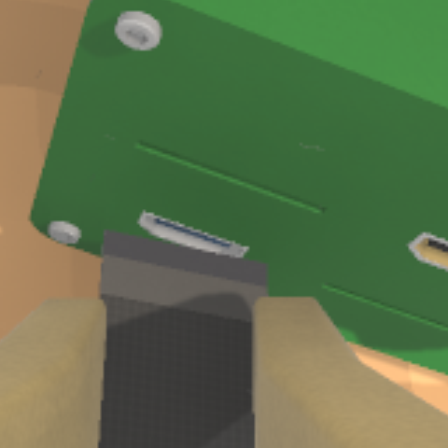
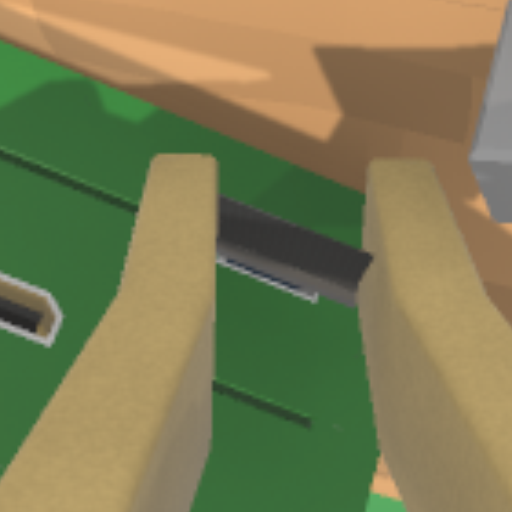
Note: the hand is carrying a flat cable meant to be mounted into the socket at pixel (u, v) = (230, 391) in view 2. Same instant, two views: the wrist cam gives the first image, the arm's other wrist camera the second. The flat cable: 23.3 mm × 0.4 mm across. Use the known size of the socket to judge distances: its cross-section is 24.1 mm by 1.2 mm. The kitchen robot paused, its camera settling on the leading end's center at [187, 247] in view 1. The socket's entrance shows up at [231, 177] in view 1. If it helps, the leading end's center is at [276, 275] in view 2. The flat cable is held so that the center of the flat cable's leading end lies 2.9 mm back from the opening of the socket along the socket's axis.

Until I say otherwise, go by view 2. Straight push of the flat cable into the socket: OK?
Not yet. Tilt the flat cable's tail end 13 degrees right and 8 degrees toward the top of the picture, pivoting on its leading end. Twist it 3 degrees counterclockwise, as seen from its tail end. Move the flat cable 5.3 mm left and 15.7 mm toward the bottom of the picture. Then push it straight in.
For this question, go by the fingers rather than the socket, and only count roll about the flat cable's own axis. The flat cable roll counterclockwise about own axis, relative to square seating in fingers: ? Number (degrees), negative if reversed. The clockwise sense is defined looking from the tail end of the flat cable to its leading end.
-21
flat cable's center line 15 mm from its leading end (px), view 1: [185, 343]
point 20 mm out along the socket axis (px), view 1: [192, 324]
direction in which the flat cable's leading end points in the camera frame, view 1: [0.00, -0.83, 0.55]
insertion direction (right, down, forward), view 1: [0.23, -0.88, 0.42]
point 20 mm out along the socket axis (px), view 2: [272, 351]
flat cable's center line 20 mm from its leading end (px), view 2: [284, 244]
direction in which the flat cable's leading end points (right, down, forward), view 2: [-0.08, 0.35, 0.93]
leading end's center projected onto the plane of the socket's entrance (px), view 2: [270, 282]
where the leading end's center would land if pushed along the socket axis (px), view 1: [192, 229]
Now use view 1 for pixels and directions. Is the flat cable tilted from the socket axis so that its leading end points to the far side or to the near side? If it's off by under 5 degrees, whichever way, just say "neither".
far side
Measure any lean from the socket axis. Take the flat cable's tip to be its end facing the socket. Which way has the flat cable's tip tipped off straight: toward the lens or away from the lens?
Away from the lens, by 10°.
